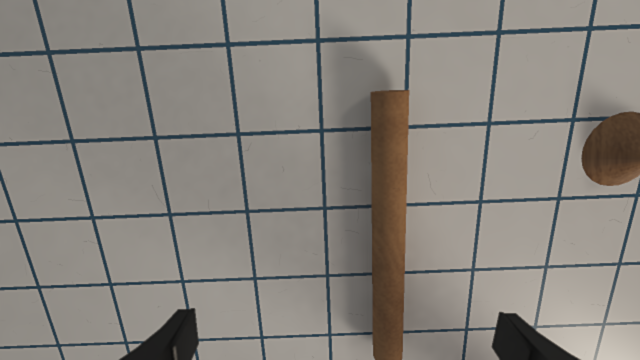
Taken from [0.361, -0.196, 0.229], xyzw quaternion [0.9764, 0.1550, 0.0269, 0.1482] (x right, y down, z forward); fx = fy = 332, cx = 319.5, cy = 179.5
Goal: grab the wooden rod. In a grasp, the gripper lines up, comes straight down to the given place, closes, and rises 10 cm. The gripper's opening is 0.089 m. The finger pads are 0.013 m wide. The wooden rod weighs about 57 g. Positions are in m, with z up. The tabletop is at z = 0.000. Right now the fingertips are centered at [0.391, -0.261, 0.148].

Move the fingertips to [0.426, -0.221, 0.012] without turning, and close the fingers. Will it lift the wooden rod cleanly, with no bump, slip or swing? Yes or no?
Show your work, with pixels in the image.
Open fingertips: [332, 144] and [465, 146]
Their height above the table: 0.012 m
Way in: clear.
The fingers overlap it by 0.012 m from their tips.
Width at the pads: 0.023 m
Once gripped, the pads press on it head-on.
Weight: about 57 g
Center of mass: [388, 239], 0.070 m horizontally from the middle of where it's gripped
The pads can hold that.
Answer: Yes

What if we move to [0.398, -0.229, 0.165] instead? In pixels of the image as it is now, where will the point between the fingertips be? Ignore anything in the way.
[431, 277]

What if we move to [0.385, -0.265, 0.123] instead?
[321, 283]

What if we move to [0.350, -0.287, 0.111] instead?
[225, 287]

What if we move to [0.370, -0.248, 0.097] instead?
[300, 204]
